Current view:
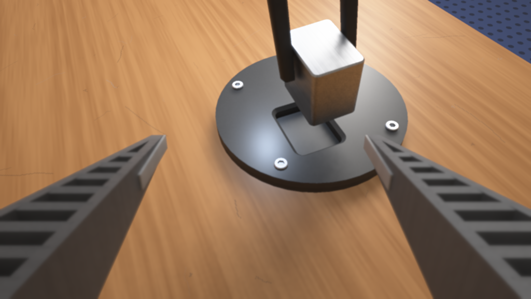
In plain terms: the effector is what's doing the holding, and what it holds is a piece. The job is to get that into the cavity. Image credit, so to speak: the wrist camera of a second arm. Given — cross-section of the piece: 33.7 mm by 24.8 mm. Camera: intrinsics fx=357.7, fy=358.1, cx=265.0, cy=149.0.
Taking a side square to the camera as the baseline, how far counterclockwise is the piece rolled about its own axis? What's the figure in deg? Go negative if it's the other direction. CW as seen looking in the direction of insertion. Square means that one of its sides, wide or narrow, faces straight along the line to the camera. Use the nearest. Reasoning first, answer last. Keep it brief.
Across its leading end, its midline runs from (297, 104) to (338, 90)
Square to the camera, that would run from (295, 96) to (341, 98)
So it's rolled about 30° counterclockwise
So: 30
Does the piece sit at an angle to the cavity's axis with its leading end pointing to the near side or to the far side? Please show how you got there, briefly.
Leading end at (318, 97)
30 mm back along its center line: (322, 49)
If it were straight, that would be at (322, 46)
The difference has a component of 3.1 px to the near side
At about 1.28 px/mm, that's 3.1 / 1.28 = 2.4 mm
Its back end leans asin(2.4 / 30) = 5° that way, so its leading end points to the far side
So: far side
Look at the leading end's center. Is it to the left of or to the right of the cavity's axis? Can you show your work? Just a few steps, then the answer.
Leading end at (318, 97), cavity at (307, 124)
Gap along the axis ≈ 17.6 mm
Pushed straight in, it lands at (316, 122)
Its miss has a component of 8.3 px right
Scale that way ≈ 1.84 px/mm
Offset = 8.3 / 1.84 = 4.5 mm
So: right
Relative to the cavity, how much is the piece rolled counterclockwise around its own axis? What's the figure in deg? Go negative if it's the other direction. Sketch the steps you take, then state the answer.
Across its leading end, its midline runs from (297, 104) to (338, 90)
Matched to the cavity, that would run from (297, 104) to (338, 90)
So it's rolled about 0°
So: 0
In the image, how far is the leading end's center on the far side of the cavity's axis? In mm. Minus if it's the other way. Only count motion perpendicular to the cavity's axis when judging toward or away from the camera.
2.3
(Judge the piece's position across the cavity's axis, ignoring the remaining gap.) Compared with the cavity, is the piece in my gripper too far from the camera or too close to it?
It's too far from the camera.
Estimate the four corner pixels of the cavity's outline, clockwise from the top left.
(273, 111), (314, 98), (344, 139), (299, 154)
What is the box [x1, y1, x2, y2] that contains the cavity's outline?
[273, 98, 344, 154]
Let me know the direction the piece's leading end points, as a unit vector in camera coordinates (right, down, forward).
[0.06, 0.59, 0.80]
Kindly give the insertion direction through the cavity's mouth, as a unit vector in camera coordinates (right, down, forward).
[0.04, 0.65, 0.76]
